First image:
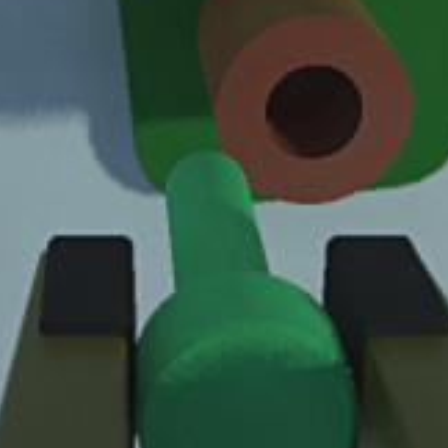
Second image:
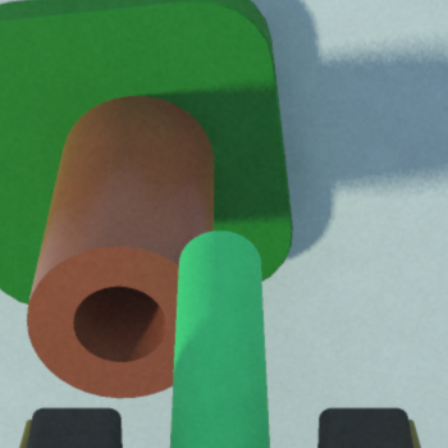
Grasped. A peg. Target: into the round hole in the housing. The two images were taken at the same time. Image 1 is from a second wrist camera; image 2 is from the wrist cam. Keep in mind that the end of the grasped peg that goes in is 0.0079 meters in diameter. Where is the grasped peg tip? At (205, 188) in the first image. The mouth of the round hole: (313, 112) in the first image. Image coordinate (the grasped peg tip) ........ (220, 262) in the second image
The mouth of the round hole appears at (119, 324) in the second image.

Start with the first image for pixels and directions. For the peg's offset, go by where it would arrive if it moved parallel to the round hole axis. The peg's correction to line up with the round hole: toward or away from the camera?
Toward
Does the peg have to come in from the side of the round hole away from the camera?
Yes
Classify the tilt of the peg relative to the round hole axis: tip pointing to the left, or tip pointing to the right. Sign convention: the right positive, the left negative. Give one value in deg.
0
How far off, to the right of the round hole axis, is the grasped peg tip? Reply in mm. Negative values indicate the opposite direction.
-12
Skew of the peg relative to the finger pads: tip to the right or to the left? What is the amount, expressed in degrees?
0 degrees
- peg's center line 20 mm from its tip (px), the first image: (220, 269)
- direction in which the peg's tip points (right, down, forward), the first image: [0.00, -0.44, 0.90]
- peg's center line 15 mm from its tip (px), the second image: (220, 363)
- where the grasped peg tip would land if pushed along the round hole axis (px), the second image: (220, 261)
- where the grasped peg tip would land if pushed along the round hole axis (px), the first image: (205, 188)
